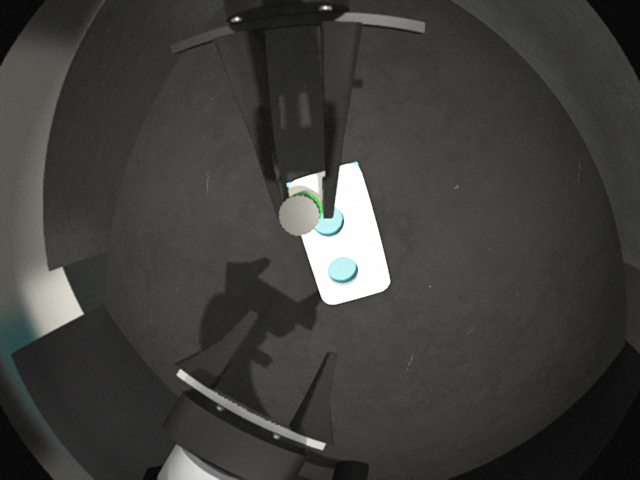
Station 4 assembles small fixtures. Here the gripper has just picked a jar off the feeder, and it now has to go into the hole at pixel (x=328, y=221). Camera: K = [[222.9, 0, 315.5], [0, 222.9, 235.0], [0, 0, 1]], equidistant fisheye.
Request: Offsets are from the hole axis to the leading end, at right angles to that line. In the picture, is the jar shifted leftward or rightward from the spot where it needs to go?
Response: It's shifted leftward.

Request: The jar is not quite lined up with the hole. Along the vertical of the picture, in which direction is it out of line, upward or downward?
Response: Upward

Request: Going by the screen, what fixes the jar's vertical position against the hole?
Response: Bring it lower

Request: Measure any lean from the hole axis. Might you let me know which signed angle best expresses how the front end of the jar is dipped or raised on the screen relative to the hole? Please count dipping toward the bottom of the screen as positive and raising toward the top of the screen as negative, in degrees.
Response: -5.5°

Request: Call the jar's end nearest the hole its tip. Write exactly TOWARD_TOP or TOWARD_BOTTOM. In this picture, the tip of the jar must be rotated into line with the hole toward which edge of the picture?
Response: TOWARD_BOTTOM
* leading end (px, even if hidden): (307, 206)
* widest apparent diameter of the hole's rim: 34 px
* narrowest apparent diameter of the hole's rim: 33 px
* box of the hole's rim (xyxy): [311, 204, 344, 237]
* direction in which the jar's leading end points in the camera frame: [0.07, -0.25, 0.96]

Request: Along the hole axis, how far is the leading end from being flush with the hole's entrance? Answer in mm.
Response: Unclear when looking along the axis: about 0 to 15 mm. A look from the side would help.
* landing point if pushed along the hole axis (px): (308, 206)
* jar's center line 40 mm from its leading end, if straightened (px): (299, 208)
